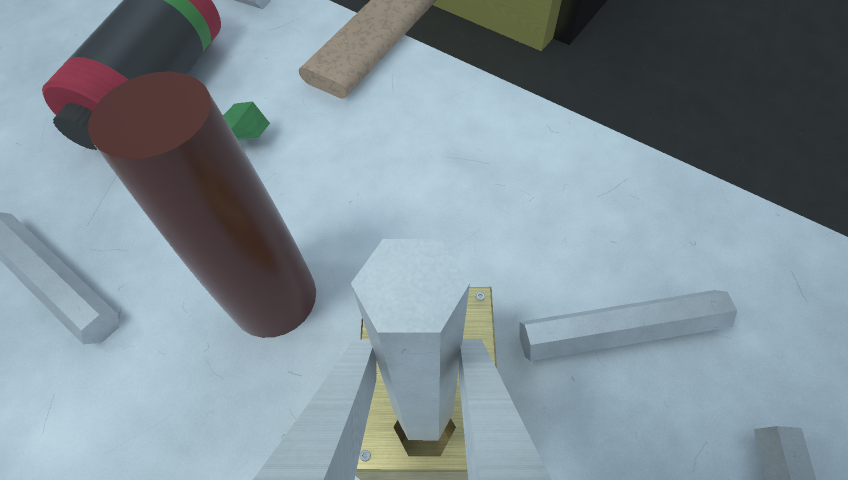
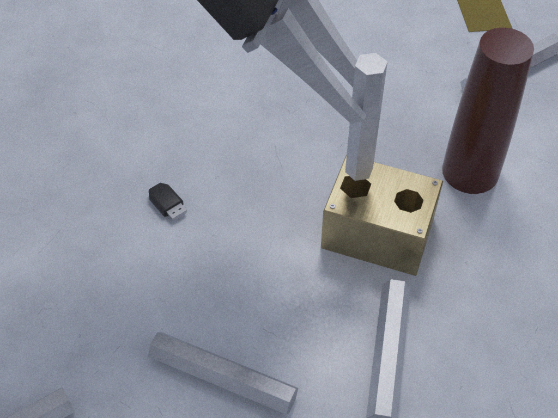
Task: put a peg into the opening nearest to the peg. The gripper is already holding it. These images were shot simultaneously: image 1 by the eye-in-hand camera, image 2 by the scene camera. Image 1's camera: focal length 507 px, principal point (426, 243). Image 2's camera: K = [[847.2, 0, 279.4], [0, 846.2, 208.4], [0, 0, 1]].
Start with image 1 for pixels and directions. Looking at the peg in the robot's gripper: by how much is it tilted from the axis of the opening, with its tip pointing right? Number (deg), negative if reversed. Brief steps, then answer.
Tip at (423, 413)
50 mm back along its center line: (419, 374)
If it were straight, that would be at (419, 373)
The difference has a component of 0.0 px right
At about 3.61 px/mm, that's 0.0 / 3.61 = 0.0 mm
Its rear end leans asin(0.0 / 50) = 0° that way
Answer: 0
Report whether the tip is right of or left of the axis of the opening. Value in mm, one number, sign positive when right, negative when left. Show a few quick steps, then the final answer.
Tip at (423, 413), opening at (424, 427)
Gap along the axis ≈ 19.8 mm
Pushed straight in, it lands at (424, 424)
Its miss has a component of 0.2 px right
Scale that way ≈ 2.53 px/mm
Offset = 0.2 / 2.53 = 0.1 mm
Answer: 0.1
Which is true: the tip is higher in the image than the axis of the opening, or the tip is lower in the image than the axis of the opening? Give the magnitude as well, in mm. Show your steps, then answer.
Tip at (423, 413), opening at (424, 427)
Gap along the axis ≈ 19.8 mm
Pushed straight in, it lands at (424, 424)
Its miss has a component of 2.9 px up in the image
Scale that way ≈ 2.64 px/mm
Offset = 2.9 / 2.64 = 1.1 mm
Answer: higher, 1.1 mm
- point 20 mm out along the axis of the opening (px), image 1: (423, 416)
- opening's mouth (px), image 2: (355, 186)
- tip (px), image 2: (359, 170)
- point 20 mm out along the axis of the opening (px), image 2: (357, 169)
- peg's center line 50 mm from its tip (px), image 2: (364, 124)
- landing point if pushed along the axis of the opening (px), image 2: (357, 186)
